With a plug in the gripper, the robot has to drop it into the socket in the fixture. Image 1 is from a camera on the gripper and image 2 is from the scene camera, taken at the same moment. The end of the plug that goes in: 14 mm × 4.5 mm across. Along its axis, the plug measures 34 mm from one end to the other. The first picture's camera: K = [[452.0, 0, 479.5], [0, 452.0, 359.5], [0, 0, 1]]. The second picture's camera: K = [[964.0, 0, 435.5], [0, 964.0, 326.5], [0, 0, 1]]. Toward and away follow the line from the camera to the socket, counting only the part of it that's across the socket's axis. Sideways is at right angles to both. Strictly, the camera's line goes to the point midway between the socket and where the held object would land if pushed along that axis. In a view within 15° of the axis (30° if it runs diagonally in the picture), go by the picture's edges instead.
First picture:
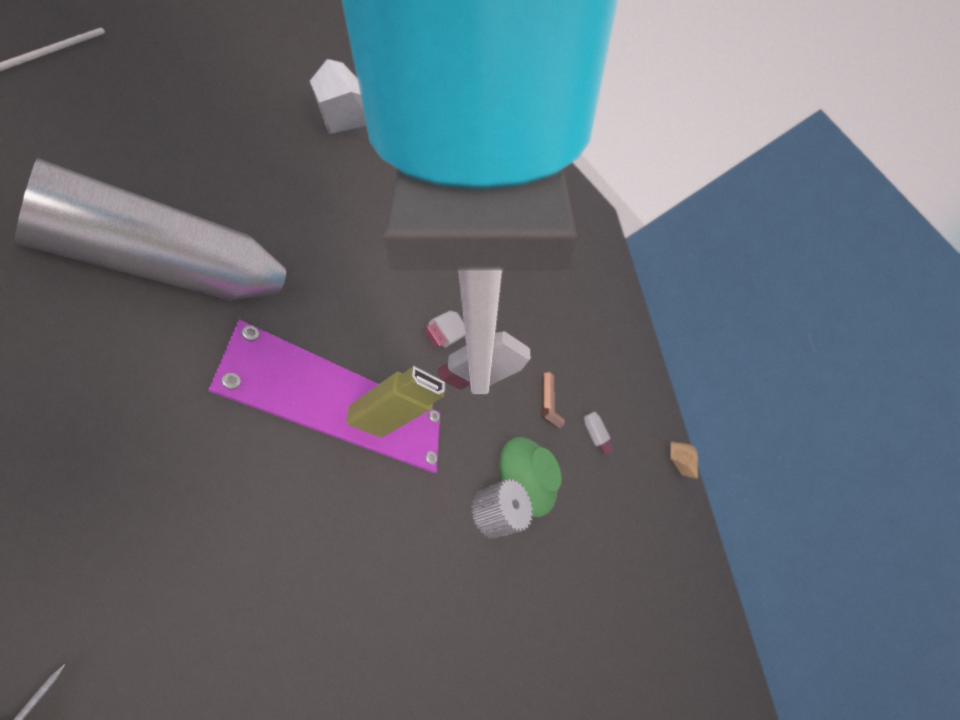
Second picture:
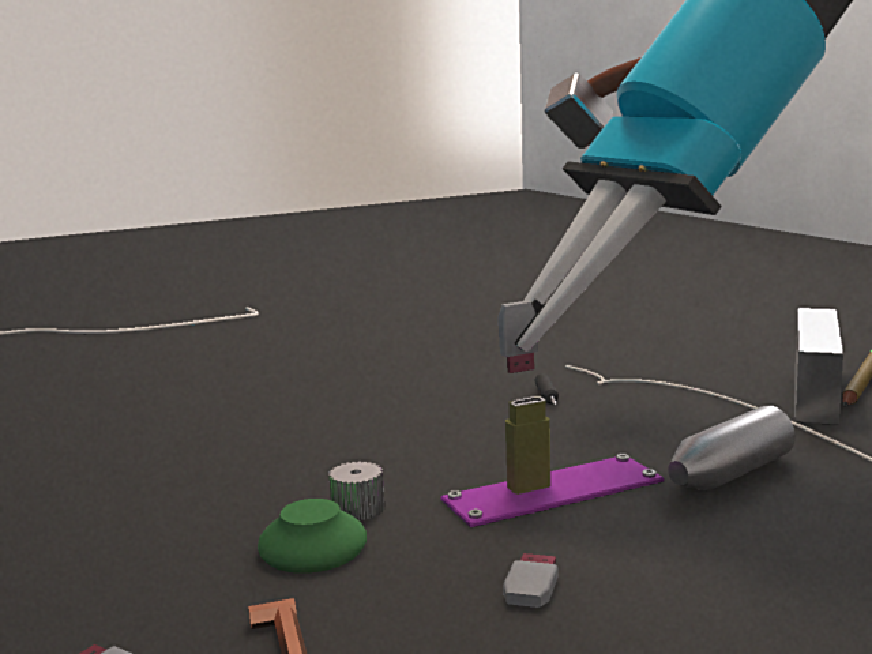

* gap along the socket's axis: 14.1 mm
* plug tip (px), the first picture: [450, 380]
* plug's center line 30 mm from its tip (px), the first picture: [507, 350]
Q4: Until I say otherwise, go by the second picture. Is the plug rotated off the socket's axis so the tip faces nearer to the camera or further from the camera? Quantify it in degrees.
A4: nearer, 3 deg
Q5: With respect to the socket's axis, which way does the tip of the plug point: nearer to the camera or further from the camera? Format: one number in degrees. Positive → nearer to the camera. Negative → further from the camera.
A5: 3
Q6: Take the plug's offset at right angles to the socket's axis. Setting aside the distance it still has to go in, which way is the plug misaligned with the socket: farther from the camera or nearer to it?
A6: Farther
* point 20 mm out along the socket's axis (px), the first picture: [461, 360]
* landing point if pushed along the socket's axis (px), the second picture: [520, 397]
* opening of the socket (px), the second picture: [527, 400]
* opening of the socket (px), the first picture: [428, 381]
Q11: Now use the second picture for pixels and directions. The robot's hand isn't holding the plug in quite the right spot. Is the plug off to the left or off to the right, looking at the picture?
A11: It's off to the left.
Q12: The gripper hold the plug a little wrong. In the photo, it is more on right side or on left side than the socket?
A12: Left side
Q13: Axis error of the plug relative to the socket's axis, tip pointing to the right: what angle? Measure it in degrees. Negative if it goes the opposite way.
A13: 2
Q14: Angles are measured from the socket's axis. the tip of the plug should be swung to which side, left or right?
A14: left
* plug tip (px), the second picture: [520, 370]
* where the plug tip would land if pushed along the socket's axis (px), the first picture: [427, 394]
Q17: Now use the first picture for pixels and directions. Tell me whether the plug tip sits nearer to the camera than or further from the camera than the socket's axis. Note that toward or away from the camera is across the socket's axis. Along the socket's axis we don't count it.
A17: nearer
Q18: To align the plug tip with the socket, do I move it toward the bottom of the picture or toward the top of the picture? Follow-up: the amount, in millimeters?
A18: up, 4.3 mm
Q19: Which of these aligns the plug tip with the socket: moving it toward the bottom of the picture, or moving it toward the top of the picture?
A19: up
